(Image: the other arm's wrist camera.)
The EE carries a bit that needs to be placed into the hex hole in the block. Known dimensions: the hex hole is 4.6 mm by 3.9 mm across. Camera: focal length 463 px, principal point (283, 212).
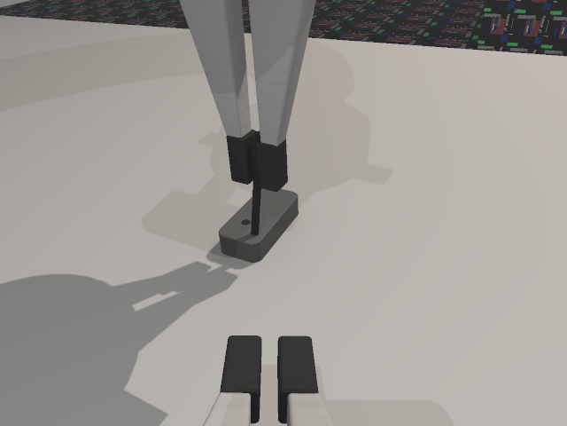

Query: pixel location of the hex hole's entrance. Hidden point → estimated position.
(245, 222)
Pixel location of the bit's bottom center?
(254, 233)
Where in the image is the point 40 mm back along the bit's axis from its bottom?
(259, 146)
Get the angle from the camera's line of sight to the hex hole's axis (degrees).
55°
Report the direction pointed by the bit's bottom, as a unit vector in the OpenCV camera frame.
[-0.07, 0.84, 0.53]
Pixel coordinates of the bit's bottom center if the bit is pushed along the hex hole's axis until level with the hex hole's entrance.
(254, 234)
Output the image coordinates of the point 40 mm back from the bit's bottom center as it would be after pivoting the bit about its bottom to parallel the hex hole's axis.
(246, 148)
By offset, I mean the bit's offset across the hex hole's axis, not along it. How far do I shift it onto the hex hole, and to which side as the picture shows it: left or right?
3.4 mm to the left
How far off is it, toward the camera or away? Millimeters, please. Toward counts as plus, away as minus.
+9.2 mm
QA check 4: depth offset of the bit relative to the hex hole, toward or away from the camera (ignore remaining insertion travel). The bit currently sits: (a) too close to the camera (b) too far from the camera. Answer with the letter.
a
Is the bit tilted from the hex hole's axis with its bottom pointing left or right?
left
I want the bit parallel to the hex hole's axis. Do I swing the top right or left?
left
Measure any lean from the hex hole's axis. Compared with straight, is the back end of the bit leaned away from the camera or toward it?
Away from the camera
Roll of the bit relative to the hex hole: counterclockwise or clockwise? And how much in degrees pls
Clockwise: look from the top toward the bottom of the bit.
Unclear from this view: probably between 7° clockwise and 39° counterclockwise. A closer look or another angle would help.
